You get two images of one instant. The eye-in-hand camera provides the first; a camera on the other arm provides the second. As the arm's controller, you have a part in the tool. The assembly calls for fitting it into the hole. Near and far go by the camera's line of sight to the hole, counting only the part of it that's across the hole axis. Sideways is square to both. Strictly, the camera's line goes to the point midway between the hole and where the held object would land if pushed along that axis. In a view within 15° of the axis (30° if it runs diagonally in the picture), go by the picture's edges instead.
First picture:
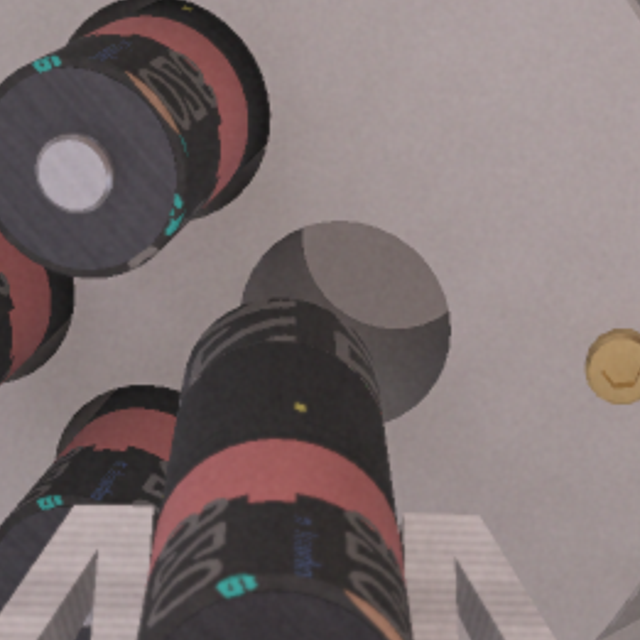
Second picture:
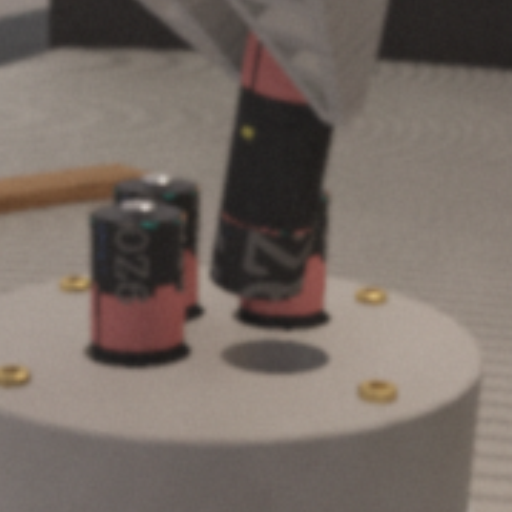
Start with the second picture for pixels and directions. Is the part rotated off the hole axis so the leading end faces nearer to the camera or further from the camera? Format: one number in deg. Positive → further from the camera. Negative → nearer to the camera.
7
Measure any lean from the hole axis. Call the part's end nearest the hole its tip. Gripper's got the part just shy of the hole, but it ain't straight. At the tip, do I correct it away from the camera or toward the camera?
Toward
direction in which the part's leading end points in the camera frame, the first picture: [-0.07, -0.43, 0.90]
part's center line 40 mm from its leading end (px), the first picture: (276, 624)
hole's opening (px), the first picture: (344, 327)
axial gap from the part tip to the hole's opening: 11.2 mm
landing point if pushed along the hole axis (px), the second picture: (253, 354)
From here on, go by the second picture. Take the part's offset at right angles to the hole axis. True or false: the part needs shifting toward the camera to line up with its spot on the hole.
True
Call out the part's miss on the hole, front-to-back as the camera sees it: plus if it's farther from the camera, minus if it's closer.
+0.8 mm
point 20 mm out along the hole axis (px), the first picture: (299, 410)
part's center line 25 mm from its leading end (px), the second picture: (283, 125)
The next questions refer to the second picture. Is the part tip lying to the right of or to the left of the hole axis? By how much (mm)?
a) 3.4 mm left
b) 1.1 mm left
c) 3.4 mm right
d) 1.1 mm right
a
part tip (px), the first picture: (281, 392)
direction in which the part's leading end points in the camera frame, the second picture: [-0.18, 0.83, 0.53]
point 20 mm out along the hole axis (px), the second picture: (279, 228)
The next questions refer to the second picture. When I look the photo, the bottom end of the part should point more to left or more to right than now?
right
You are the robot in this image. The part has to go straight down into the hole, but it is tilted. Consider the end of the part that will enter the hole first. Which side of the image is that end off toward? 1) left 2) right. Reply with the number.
1
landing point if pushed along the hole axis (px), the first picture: (307, 347)
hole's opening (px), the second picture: (275, 356)
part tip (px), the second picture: (255, 283)
